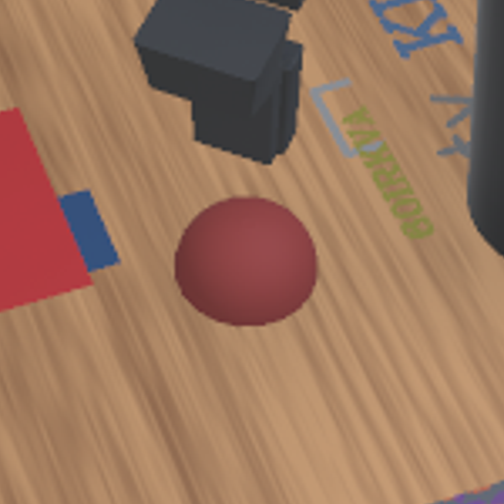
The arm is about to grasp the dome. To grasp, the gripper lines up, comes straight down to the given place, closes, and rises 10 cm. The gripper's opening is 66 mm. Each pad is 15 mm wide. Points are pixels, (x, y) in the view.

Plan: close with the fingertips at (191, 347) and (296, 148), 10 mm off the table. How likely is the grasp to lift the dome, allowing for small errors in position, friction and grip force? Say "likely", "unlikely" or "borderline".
borderline
